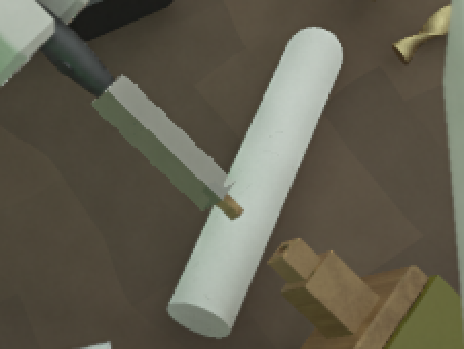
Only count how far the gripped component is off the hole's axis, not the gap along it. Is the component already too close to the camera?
No
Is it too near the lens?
No
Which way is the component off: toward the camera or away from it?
Away from the camera, 3 mm.
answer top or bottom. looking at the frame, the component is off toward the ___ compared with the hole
bottom
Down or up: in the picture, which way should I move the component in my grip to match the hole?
up
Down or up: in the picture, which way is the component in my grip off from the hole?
down
